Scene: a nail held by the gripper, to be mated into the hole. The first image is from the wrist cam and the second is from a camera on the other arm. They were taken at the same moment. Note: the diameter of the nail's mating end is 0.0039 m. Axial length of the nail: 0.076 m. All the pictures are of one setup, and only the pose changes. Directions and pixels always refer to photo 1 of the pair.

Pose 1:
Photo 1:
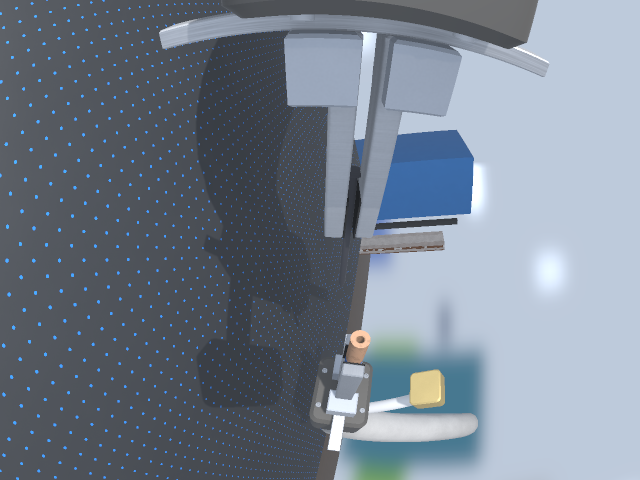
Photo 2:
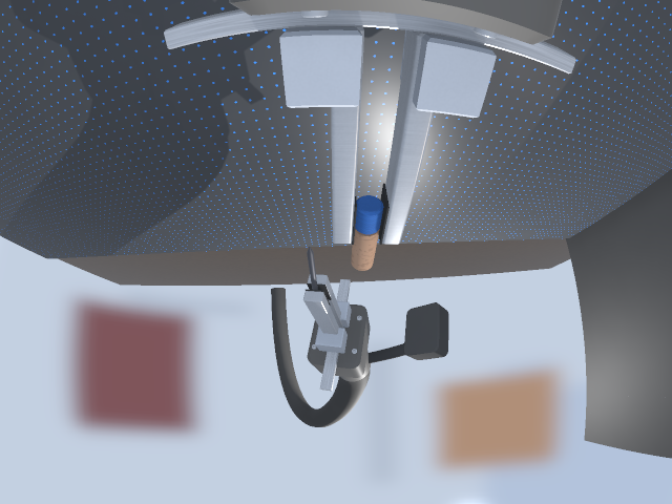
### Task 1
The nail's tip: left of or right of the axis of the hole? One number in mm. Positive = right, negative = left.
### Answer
-16.5
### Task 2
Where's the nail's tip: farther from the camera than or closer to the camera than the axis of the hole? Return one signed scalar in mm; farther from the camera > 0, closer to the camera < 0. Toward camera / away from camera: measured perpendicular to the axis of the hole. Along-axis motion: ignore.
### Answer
+26.8
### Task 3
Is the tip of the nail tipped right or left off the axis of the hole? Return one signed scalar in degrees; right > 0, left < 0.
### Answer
0.0
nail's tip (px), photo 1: (341, 287)
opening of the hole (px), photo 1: (360, 339)
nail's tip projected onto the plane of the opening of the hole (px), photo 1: (340, 294)

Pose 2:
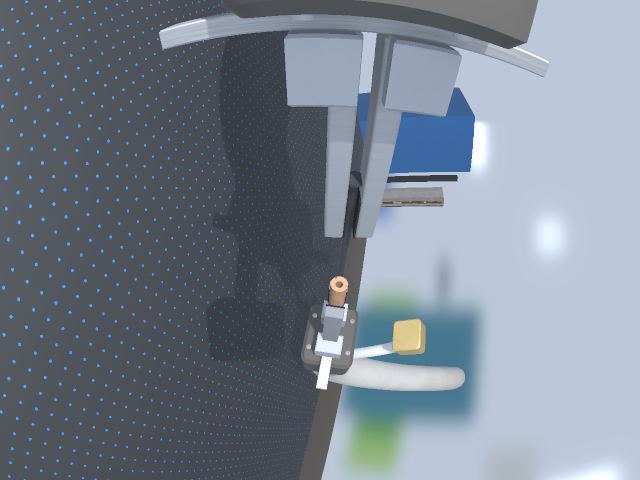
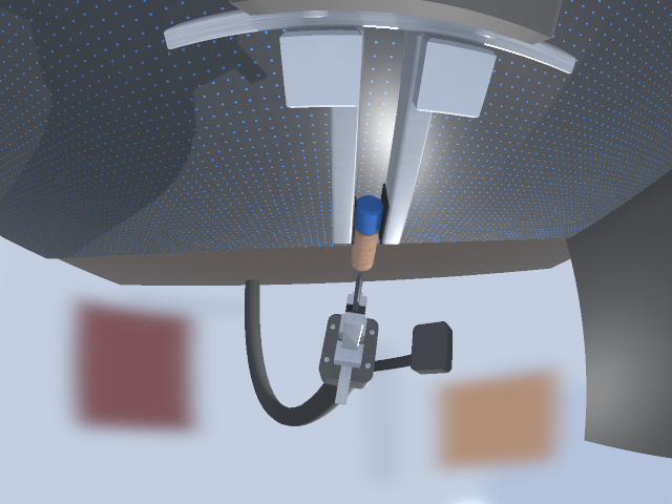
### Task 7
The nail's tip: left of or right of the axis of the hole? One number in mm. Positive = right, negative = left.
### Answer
0.0
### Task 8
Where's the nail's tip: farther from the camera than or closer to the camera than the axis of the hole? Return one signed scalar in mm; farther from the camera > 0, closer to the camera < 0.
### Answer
0.0
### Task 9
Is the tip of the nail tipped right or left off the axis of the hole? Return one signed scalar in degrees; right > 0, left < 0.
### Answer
0.0
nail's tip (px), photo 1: (340, 275)
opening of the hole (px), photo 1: (339, 284)
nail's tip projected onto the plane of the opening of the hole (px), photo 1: (339, 284)

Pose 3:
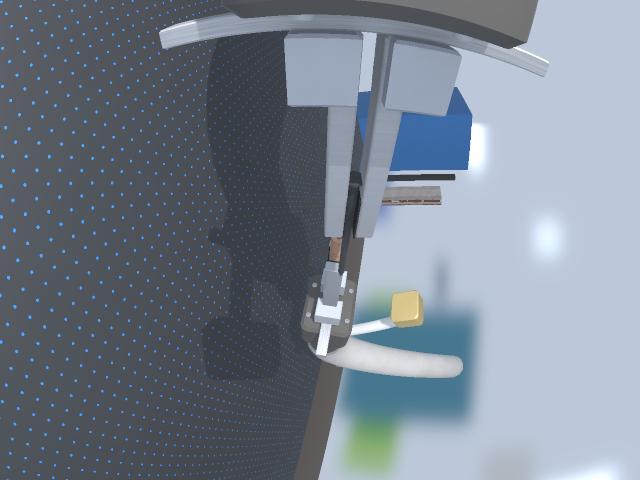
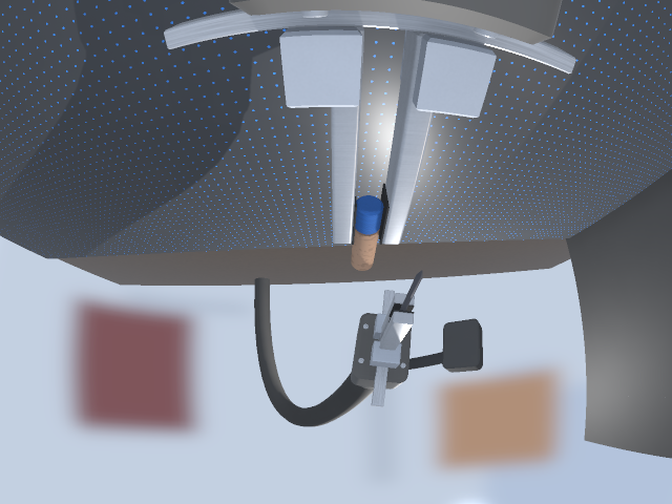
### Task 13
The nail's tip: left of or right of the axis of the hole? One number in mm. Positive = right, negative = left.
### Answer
+4.4
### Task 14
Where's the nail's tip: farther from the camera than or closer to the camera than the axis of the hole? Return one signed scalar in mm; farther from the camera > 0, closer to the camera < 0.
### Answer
-30.8
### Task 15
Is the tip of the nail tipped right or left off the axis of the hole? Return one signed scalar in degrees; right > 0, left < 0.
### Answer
+0.5
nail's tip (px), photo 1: (340, 275)
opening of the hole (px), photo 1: (339, 236)
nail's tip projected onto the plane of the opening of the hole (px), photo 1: (340, 276)

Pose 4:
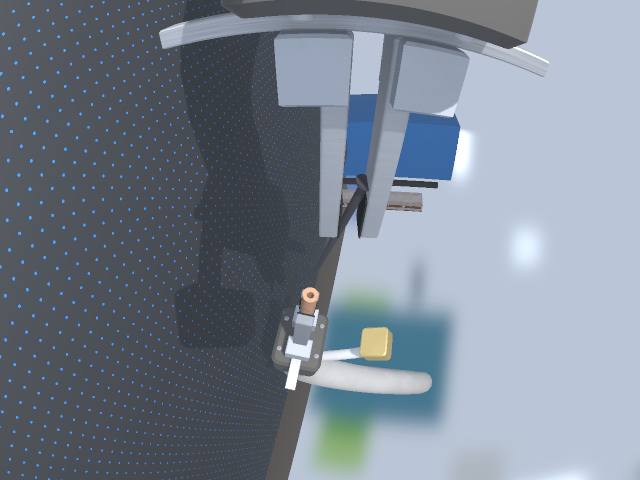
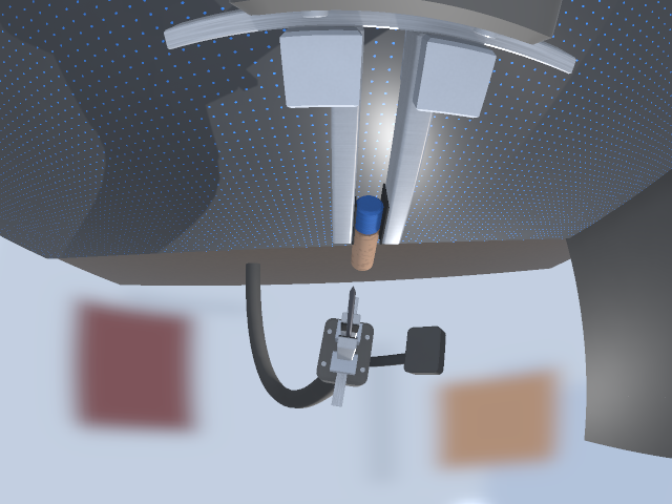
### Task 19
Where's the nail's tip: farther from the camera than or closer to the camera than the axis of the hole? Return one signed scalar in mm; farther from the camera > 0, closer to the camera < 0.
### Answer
+3.1
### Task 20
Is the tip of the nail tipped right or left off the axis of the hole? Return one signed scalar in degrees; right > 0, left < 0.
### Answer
-9.1
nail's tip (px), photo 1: (314, 272)
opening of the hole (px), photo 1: (310, 294)
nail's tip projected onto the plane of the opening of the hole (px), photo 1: (310, 290)

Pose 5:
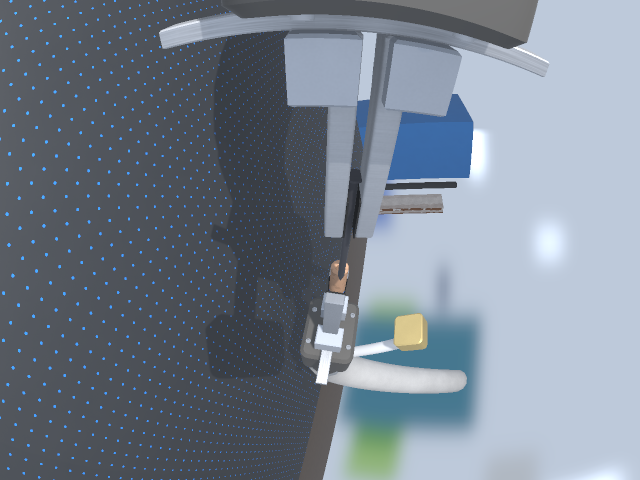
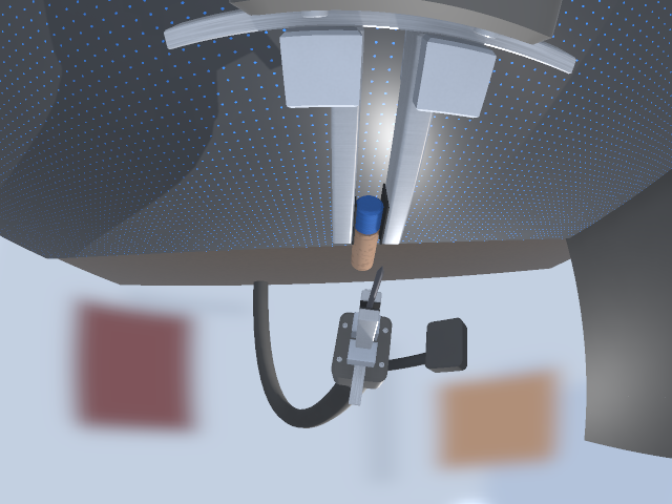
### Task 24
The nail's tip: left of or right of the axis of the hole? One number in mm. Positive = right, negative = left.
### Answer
+1.4
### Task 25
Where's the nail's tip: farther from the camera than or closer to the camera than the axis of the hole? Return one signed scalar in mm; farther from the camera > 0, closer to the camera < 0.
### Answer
-10.4
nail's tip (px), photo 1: (340, 280)
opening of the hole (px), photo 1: (339, 267)
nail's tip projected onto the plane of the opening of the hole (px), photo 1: (340, 282)
